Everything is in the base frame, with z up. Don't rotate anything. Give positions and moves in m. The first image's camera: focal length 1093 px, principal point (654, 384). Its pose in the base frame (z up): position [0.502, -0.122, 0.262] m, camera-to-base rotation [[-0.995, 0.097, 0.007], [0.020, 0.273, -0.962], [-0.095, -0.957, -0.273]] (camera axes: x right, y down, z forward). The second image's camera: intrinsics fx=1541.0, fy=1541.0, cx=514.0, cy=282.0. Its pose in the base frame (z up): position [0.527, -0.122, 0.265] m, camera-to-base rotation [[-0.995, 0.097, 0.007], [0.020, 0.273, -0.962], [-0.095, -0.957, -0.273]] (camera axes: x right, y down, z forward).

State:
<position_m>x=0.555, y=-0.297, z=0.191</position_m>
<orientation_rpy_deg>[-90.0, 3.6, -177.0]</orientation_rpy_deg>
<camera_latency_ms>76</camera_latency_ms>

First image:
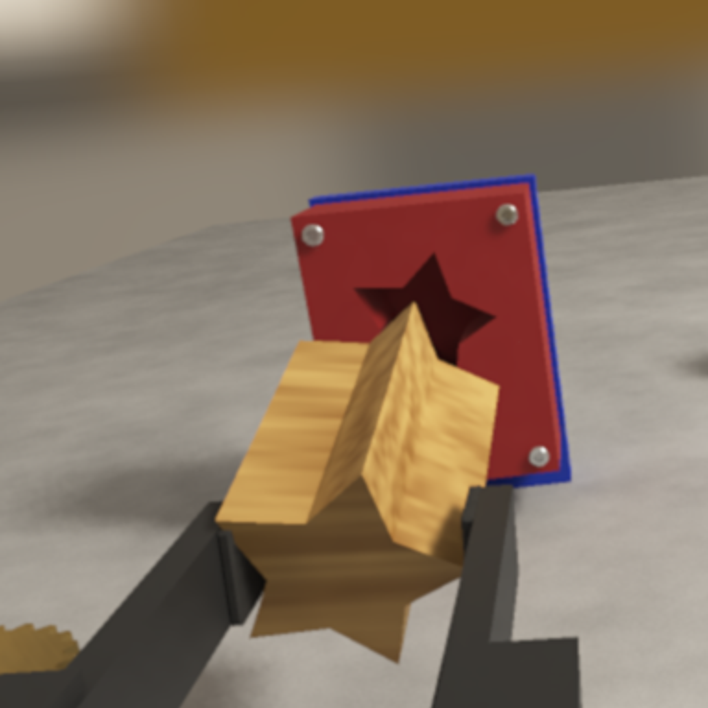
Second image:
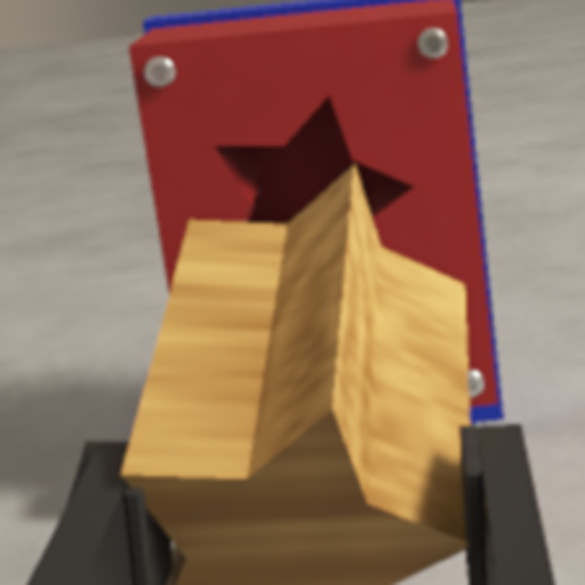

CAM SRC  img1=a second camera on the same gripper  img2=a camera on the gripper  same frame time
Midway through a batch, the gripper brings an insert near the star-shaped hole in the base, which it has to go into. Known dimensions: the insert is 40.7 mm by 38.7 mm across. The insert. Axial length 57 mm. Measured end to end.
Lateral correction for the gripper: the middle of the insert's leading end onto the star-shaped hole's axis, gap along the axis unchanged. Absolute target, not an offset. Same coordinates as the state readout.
x=0.562, y=-0.297, z=0.186
